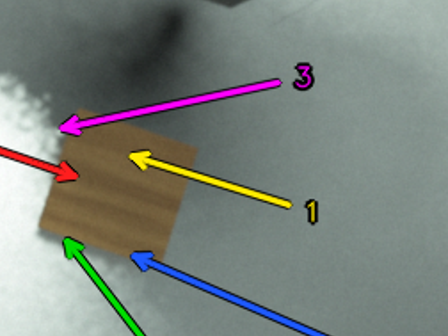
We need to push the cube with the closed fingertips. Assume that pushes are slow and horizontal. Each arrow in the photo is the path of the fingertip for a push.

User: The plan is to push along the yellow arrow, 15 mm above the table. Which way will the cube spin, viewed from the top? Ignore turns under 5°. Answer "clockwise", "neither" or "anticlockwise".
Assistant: anticlockwise
